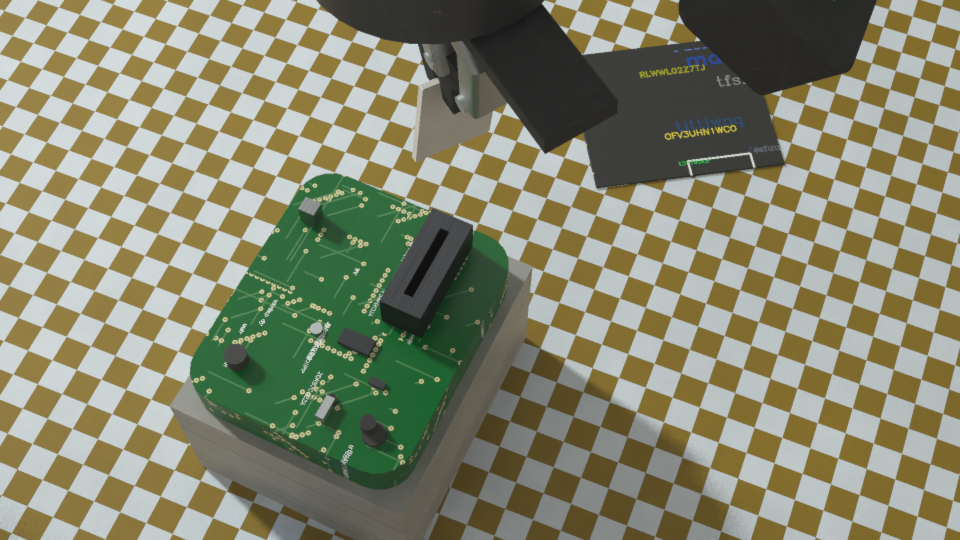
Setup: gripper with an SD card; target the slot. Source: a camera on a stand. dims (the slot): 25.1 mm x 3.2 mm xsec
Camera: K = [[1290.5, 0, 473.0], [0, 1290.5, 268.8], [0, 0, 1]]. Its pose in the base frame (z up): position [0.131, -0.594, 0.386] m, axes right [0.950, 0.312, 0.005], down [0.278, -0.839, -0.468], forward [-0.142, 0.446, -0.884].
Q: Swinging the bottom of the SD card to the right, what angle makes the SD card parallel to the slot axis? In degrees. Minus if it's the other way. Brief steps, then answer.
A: Bottom at [451, 144]
10 mm back along its center line: [453, 122]
If it were straight, that would be at [450, 124]
The difference has a component of 3.4 px to the right
At about 3.65 px/mm, that's 3.4 / 3.65 = 0.9 mm
Its top leans asin(0.9 / 10) = 5° that way, so its bottom points to the left
So: 5
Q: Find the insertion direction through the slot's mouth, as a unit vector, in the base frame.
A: [0.00, 0.00, -1.00]
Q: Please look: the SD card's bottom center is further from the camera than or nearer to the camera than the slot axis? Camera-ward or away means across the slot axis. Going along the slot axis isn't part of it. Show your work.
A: Bottom at [451, 144], slot at [426, 262]
Gap along the axis ≈ 41.2 mm
Pushed straight in, it lands at [452, 218]
Its miss has a component of 43.0 px further from the camera
Scale that way ≈ 2.85 px/mm
Offset = 43.0 / 2.85 = 15.1 mm
So: Further
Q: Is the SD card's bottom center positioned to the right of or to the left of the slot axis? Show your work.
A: Bottom at [451, 144], slot at [426, 262]
Gap along the axis ≈ 41.2 mm
Pushed straight in, it lands at [452, 218]
Its miss has a component of 27.2 px to the right
Scale that way ≈ 3.27 px/mm
Offset = 27.2 / 3.27 = 8.3 mm
So: Right
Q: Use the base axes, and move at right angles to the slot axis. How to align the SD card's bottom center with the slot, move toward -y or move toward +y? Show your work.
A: Move to the right ≈ -8.3 mm, along [0.94, 0.35, 0.00]
Move further from the camera ≈ -15.1 mm, along [-0.35, 0.94, 0.00]
y: -8.3 × 0.35 + -15.1 × 0.94 = -17.1 mm
So: -y
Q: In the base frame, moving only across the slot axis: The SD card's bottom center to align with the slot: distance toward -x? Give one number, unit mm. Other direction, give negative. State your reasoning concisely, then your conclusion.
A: Move to the right ≈ -8.3 mm, along [0.94, 0.35, 0.00]
Move further from the camera ≈ -15.1 mm, along [-0.35, 0.94, 0.00]
x: -8.3 × 0.94 + -15.1 × -0.35 = -2.5 mm
So: 2.5
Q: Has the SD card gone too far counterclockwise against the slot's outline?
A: No
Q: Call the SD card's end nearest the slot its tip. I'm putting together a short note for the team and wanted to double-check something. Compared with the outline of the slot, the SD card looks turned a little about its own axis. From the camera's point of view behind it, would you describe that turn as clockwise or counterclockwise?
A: Clockwise
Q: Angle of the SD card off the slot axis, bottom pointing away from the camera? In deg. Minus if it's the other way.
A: -3
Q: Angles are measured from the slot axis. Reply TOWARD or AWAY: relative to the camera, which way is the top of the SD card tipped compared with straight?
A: AWAY
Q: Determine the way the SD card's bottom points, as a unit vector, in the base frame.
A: [-0.07, -0.07, -0.99]
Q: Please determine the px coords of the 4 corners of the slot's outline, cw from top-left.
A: [440, 227], [449, 231], [412, 297], [403, 293]
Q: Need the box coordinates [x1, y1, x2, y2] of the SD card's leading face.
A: [411, 126, 489, 162]
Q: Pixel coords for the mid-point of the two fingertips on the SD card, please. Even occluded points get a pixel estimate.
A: [463, 82]
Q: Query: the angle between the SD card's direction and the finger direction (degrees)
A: 12
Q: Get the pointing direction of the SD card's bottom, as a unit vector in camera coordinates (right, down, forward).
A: [-0.10, 0.51, 0.86]
